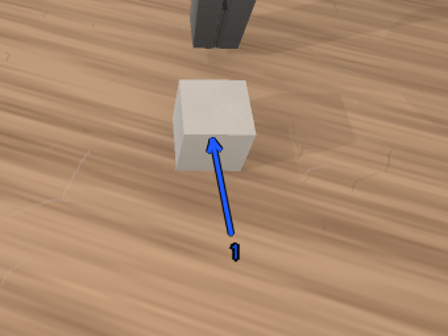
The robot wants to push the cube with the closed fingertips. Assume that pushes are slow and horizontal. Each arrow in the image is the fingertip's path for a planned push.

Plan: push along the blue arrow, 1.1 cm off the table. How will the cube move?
It slides along with almost no turn.
